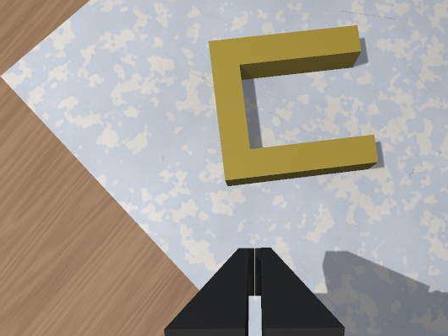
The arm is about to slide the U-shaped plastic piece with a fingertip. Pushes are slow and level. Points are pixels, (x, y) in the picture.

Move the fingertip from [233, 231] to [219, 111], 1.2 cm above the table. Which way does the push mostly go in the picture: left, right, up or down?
up

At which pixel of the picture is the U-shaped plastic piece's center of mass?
[277, 109]

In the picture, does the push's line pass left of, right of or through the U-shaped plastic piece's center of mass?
Left of it

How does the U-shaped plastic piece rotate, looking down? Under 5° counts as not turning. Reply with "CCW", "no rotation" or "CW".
CW
